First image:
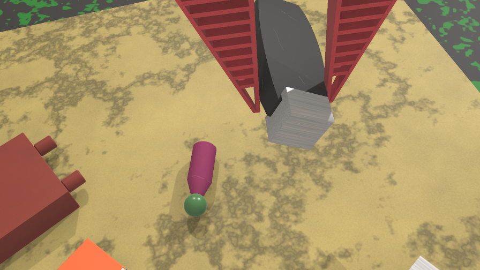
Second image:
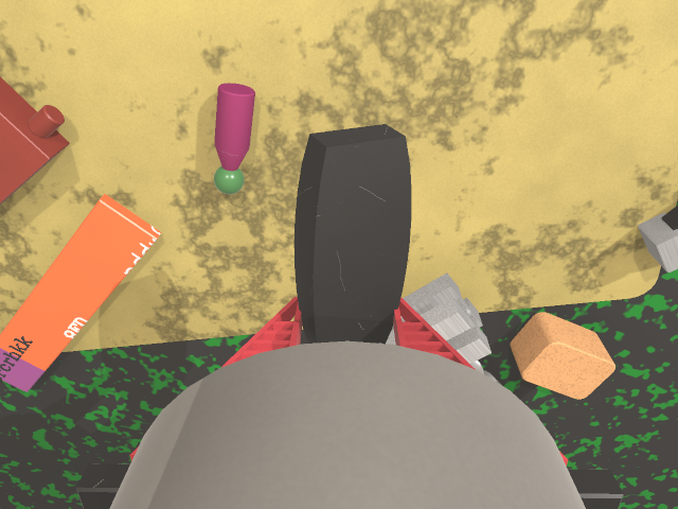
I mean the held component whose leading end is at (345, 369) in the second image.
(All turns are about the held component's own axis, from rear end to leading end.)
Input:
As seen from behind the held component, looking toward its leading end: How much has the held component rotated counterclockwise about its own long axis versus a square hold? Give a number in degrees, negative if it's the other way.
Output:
27
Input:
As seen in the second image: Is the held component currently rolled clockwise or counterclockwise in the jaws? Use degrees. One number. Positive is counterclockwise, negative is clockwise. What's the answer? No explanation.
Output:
27
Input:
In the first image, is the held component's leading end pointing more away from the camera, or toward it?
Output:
toward
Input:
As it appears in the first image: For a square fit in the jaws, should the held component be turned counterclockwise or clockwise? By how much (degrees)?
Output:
counterclockwise, 27 degrees
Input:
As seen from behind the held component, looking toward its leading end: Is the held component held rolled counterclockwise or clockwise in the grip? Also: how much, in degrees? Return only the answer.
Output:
counterclockwise, 27 degrees
